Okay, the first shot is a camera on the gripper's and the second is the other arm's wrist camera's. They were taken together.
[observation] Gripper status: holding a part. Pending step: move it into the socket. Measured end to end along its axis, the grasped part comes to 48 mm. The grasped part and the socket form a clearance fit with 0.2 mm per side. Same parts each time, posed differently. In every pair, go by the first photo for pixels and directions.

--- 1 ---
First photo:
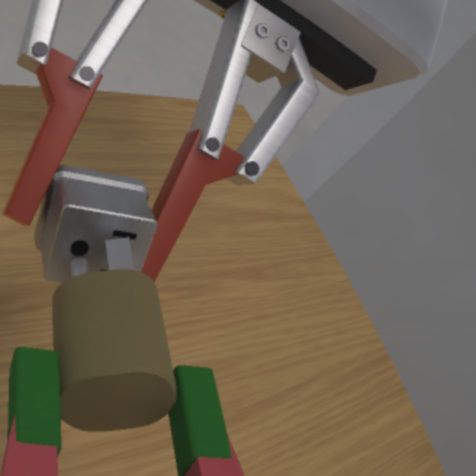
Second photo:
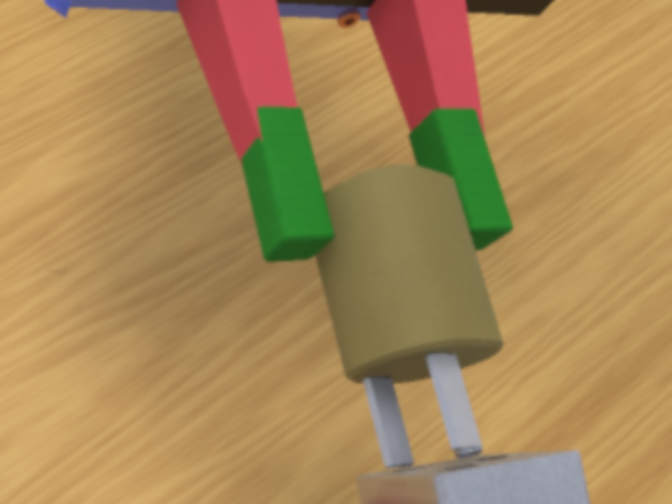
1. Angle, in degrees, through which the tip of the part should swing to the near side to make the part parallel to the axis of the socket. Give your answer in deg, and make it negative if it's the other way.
-8
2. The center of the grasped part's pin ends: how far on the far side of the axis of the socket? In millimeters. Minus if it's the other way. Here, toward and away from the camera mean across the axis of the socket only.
2
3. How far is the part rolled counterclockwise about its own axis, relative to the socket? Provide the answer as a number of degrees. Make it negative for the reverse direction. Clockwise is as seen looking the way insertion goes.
22
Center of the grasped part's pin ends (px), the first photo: x=100, y=260
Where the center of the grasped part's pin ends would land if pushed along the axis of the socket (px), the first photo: x=99, y=258

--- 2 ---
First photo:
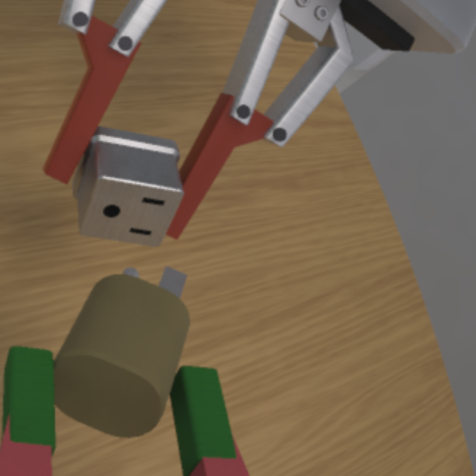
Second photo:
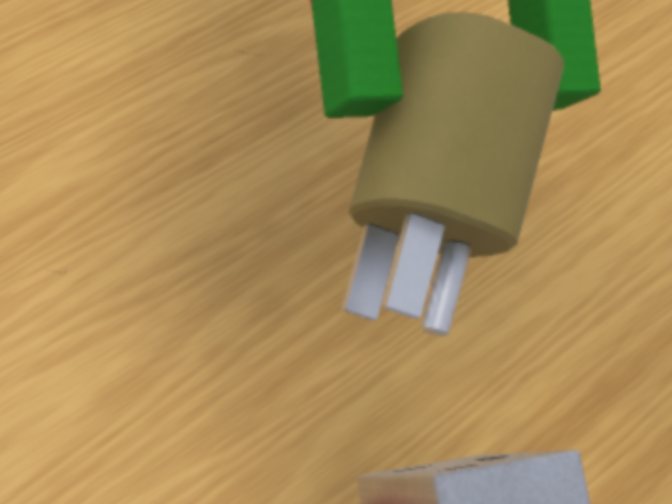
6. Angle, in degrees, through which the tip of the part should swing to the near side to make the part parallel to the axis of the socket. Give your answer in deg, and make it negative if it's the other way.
18
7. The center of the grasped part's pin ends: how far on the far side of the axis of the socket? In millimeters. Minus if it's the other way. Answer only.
4
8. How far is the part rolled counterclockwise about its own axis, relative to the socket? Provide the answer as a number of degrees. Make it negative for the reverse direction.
0
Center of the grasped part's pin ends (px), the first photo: x=151, y=282
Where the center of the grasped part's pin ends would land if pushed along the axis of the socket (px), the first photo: x=142, y=221

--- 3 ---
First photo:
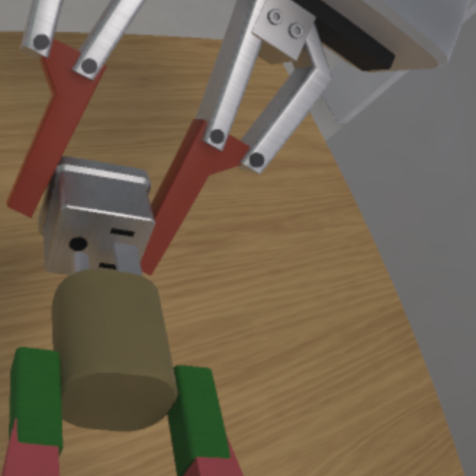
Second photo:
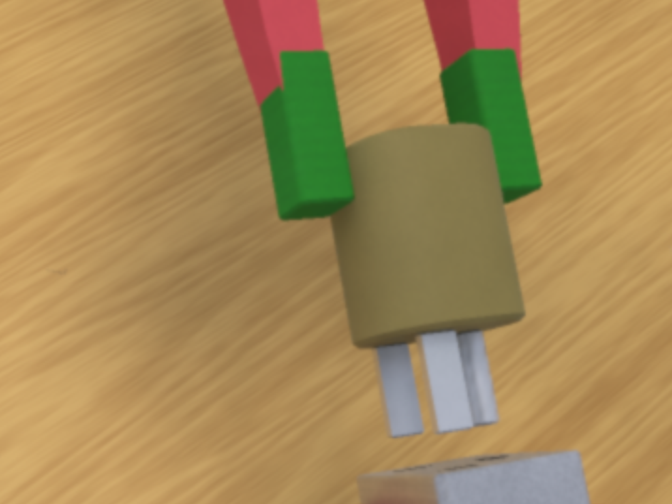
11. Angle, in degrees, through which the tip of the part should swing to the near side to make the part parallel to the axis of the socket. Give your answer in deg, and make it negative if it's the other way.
0
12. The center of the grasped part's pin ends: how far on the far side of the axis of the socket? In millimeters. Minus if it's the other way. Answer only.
0
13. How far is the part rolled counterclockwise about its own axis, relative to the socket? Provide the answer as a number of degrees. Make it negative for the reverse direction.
0
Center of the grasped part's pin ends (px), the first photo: x=100, y=260
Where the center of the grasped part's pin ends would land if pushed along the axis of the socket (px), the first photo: x=98, y=247

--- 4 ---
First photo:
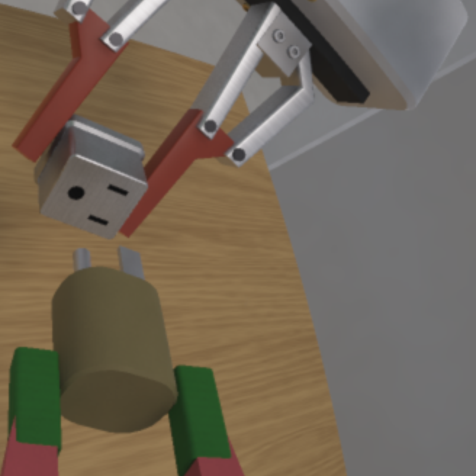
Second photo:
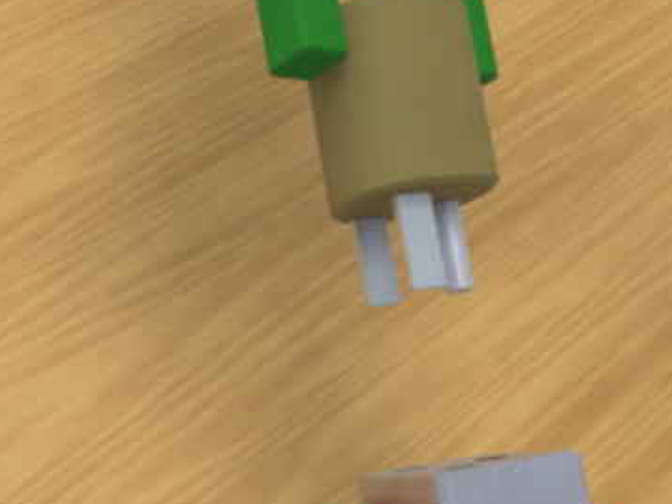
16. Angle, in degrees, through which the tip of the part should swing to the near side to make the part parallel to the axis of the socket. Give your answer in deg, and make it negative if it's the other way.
0
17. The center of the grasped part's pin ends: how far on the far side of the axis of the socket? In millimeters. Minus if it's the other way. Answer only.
0
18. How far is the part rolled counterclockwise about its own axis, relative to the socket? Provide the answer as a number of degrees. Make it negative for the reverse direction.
0
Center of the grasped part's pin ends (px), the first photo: x=100, y=260
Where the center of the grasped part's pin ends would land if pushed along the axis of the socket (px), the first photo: x=92, y=199

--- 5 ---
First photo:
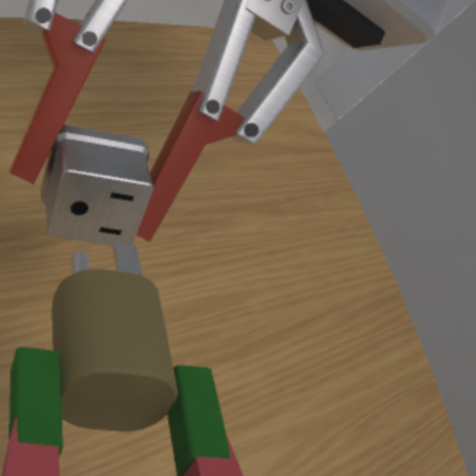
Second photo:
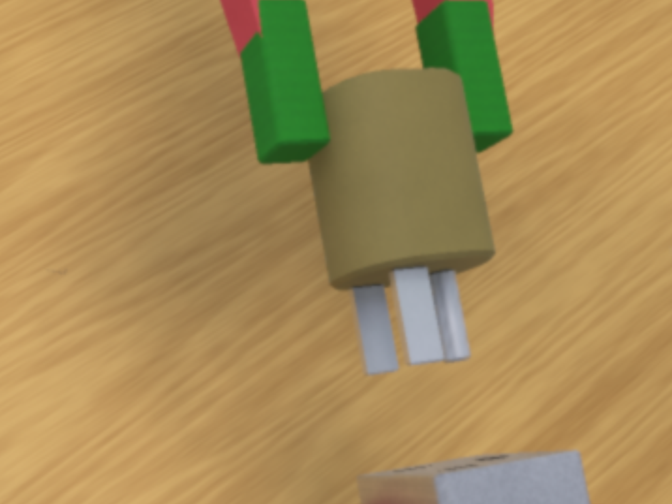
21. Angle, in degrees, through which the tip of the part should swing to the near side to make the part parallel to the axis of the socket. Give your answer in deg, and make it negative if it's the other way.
0
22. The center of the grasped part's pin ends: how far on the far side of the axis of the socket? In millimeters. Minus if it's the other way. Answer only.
4
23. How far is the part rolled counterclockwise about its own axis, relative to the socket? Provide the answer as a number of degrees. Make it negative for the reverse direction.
0
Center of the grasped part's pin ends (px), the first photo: x=100, y=260
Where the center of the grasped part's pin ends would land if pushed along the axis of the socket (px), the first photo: x=95, y=222

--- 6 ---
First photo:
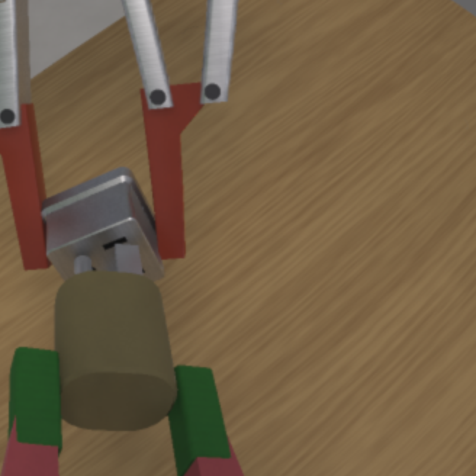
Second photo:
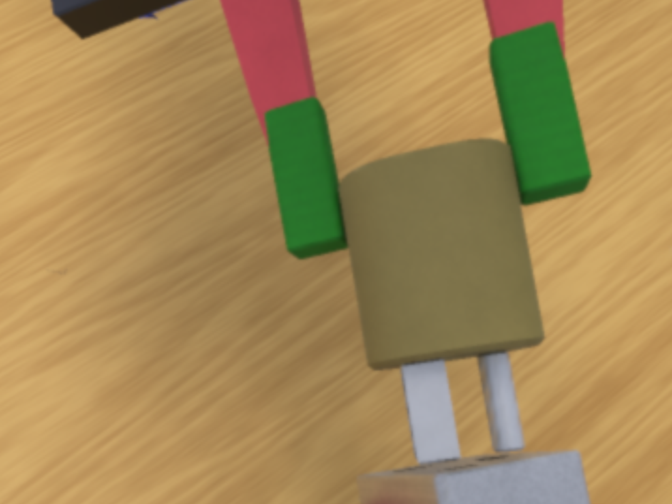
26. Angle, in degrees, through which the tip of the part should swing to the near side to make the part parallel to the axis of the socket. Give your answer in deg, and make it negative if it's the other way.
1
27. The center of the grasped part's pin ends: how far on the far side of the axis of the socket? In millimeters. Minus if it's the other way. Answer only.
-2
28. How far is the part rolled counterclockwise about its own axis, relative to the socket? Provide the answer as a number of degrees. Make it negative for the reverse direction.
-33
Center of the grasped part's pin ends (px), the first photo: x=103, y=262
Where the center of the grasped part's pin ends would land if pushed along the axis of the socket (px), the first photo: x=103, y=259
